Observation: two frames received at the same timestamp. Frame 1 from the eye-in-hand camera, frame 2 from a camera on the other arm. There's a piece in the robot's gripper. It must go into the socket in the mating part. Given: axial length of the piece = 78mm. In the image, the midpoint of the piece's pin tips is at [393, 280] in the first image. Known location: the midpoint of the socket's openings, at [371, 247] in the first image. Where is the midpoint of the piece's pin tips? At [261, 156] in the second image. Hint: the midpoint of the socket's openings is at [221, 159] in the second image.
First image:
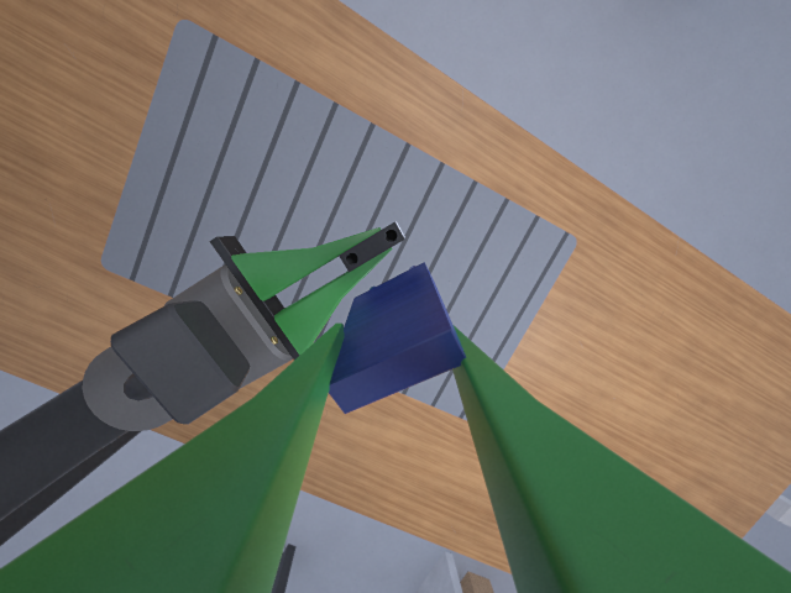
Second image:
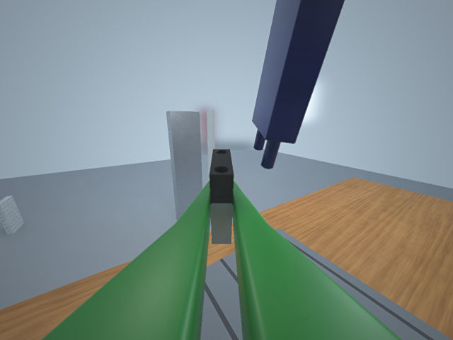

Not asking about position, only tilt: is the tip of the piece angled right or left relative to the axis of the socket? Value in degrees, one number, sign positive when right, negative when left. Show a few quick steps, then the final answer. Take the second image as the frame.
Tip at [261, 156]
50 mm back along its center line: [294, 31]
If it were straight, that would be at [276, 31]
The difference has a component of 17.5 px right
At about 2.8 px/mm, that's 17.5 / 2.8 = 6.2 mm
Its rear end leans asin(6.2 / 50) = 7° that way, so its tip points left
=> -7
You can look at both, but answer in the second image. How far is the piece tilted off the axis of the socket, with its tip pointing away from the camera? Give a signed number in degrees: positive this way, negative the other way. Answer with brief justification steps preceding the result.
If it were straight, the piece would be seen about 70° from end-on
It's seen about 70° from end-on
Its rear end leans 70 - 70 = 0°
=> 0
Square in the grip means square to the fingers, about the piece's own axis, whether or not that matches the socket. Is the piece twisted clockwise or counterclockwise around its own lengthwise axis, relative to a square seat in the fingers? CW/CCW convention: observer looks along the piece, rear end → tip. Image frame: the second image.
counterclockwise
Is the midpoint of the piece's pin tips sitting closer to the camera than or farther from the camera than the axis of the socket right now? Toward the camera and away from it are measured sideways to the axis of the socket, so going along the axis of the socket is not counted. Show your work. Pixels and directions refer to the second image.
Tip at [261, 156], socket at [221, 159]
Gap along the axis ≈ 0.7 mm
Pushed straight in, it lands at [261, 158]
Its miss has a component of 3.1 px farther from the camera
Scale that way ≈ 0.72 px/mm
Offset = 3.1 / 0.72 = 4.3 mm
=> farther
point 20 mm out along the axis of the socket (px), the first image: [365, 251]
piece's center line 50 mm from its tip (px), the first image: [393, 325]
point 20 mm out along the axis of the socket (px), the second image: [221, 117]
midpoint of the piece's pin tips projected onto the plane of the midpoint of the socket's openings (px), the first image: [393, 280]
